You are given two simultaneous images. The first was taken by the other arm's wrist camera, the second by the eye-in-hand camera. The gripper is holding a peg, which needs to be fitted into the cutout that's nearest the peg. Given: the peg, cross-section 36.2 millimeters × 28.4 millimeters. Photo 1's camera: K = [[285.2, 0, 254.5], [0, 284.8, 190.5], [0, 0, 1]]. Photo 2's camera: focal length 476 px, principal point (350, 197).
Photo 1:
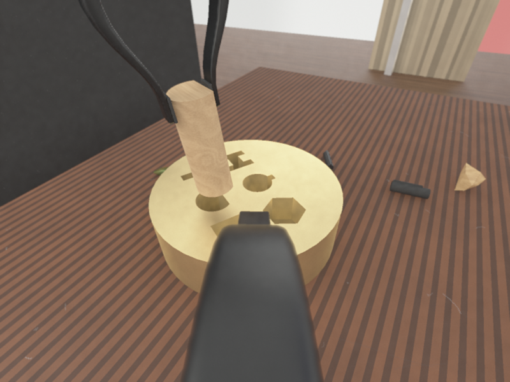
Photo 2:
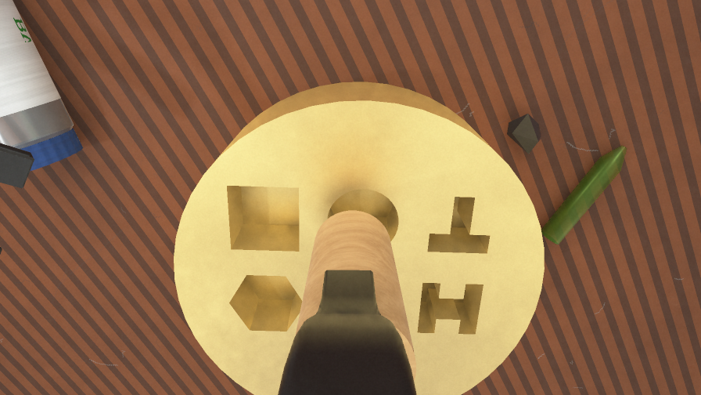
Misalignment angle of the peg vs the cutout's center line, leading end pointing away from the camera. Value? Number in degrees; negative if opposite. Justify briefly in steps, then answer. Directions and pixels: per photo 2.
Leading end at (352, 246)
20 mm back along its center line: (352, 264)
If it were straight, that would be at (352, 268)
The difference has a component of 4.2 px closer to the camera
At about 2.02 px/mm, that's 4.2 / 2.02 = 2.1 mm
Its rear end leans asin(2.1 / 20) = 6° that way, so its leading end points farther from the camera
Answer: 6
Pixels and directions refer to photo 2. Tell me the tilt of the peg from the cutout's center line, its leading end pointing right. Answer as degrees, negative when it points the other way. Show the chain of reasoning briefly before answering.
Leading end at (352, 246)
20 mm back along its center line: (352, 264)
If it were straight, that would be at (352, 268)
The difference has a component of 0.0 px left
At about 2.32 px/mm, that's 0.0 / 2.32 = 0.0 mm
Its rear end leans asin(0.0 / 20) = 0° that way
Answer: 0
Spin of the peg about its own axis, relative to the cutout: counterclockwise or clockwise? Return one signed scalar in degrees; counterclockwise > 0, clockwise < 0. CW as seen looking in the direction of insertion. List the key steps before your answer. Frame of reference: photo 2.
Across its leading end, its midline runs from (314, 249) to (390, 244)
Matched to the cutout, that would run from (314, 245) to (390, 248)
So it's rolled about 6° counterclockwise
Answer: 6
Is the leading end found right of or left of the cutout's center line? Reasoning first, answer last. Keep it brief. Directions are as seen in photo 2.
Leading end at (352, 246), cutout at (362, 222)
Gap along the axis ≈ 22.2 mm
Pushed straight in, it lands at (352, 226)
Its miss has a component of 10.8 px left
Scale that way ≈ 1.95 px/mm
Offset = 10.8 / 1.95 = 5.5 mm
Answer: left
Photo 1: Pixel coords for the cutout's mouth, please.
(213, 199)
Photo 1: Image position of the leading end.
(215, 183)
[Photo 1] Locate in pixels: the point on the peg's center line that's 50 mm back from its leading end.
(203, 139)
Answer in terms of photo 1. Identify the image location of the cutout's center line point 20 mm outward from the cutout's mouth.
(211, 183)
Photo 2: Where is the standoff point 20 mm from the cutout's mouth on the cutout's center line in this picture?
(363, 240)
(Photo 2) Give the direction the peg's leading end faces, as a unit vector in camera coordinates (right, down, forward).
[0.00, -0.28, 0.96]
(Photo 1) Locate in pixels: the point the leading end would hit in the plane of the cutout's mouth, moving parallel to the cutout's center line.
(218, 201)
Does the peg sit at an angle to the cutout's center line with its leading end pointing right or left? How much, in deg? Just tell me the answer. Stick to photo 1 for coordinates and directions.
right, 5°
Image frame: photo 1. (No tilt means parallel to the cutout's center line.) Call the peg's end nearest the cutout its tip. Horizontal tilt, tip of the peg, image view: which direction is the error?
Right
